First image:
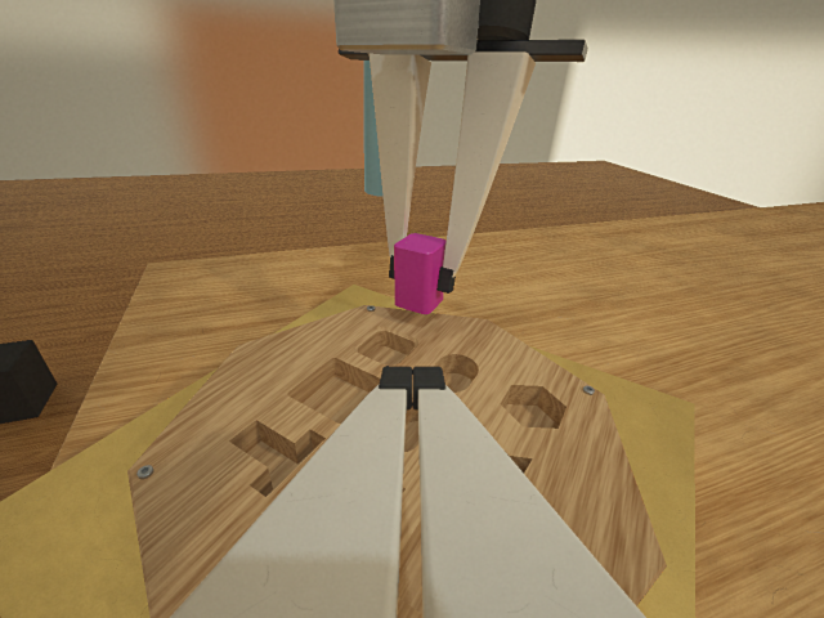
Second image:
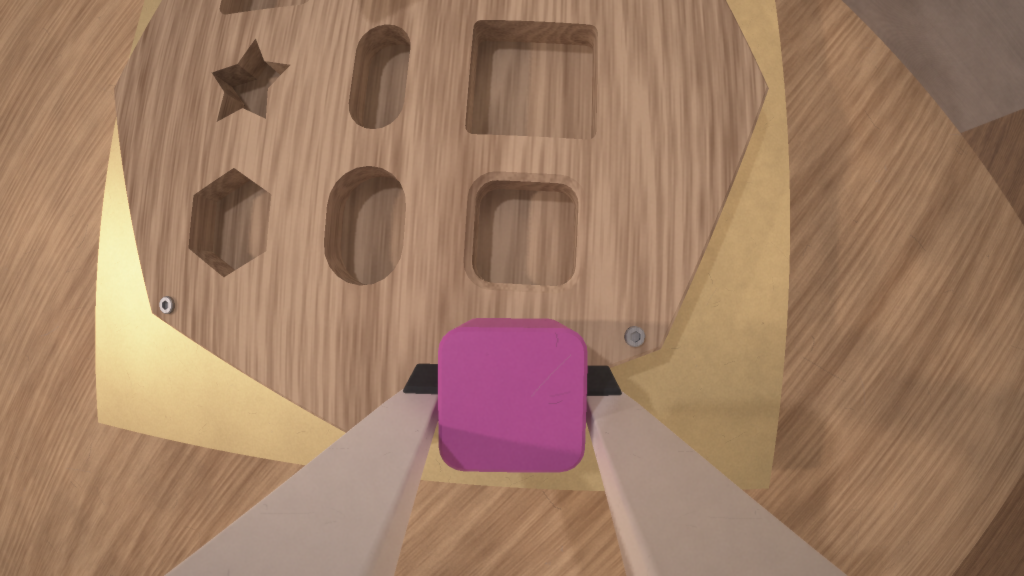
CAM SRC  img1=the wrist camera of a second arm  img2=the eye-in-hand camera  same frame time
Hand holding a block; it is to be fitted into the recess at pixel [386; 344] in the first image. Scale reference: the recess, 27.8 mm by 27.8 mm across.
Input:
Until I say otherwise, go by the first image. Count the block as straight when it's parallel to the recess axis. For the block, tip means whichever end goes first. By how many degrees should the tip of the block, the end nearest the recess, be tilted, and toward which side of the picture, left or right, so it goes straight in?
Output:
2° to the left
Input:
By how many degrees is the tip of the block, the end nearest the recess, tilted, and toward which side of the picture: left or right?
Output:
2° to the right
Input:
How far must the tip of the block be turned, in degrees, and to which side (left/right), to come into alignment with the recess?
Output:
2 degrees, left
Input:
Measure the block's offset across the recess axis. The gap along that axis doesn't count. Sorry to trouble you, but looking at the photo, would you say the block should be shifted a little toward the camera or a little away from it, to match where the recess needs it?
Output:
toward
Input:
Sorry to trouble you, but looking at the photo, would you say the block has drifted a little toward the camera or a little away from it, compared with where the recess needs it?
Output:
away
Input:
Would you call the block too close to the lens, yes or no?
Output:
No
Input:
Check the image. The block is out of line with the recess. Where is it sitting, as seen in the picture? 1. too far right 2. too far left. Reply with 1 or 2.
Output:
1
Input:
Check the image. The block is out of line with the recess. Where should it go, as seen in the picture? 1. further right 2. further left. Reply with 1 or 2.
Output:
2
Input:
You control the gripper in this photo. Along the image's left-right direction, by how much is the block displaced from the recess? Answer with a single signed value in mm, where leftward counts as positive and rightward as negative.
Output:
-19.0 mm
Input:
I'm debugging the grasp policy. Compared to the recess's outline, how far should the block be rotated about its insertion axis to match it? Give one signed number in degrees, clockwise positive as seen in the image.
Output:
3°
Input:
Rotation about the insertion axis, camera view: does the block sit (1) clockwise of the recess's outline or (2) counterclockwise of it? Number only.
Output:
2
